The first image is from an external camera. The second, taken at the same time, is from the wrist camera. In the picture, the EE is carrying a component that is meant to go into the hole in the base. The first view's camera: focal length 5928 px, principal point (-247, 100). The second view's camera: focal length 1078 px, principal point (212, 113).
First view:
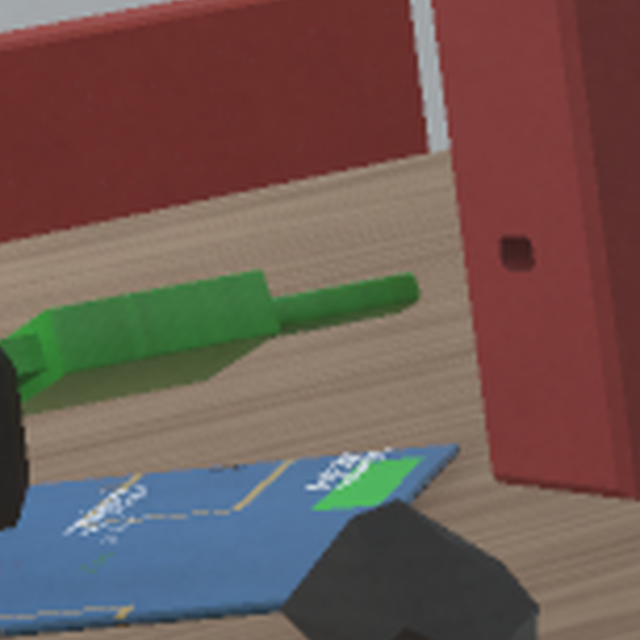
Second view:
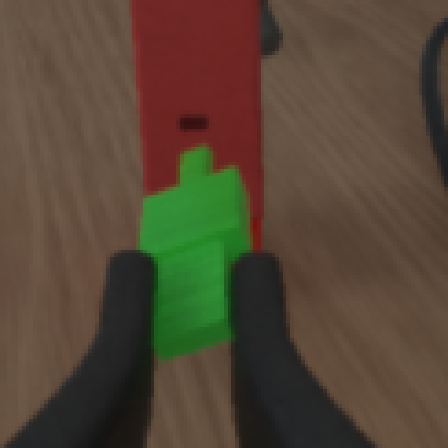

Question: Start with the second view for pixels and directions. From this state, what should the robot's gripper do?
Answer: Roll the component 18.4° clockwise, as seen from its rear end. Move the component 0.6 mm left and 1.3 mm toward the camera. Then slide it straight in.

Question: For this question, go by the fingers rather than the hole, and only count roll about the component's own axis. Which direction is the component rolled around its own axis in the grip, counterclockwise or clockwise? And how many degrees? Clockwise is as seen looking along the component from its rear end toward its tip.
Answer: Unclear from this view: probably between 16.0° counterclockwise and 46.0° counterclockwise. I'd look again from closer, or from another side.
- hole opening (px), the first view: (516, 253)
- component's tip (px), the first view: (405, 292)
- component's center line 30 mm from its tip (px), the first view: (70, 356)
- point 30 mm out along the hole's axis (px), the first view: (188, 316)
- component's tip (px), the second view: (196, 155)
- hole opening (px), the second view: (193, 123)
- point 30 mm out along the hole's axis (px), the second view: (191, 199)
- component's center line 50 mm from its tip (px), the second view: (193, 322)
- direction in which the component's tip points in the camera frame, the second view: [-0.01, -0.36, 0.93]
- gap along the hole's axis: 10.9 mm
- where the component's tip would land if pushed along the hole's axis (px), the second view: (196, 130)
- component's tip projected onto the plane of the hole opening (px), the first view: (522, 270)
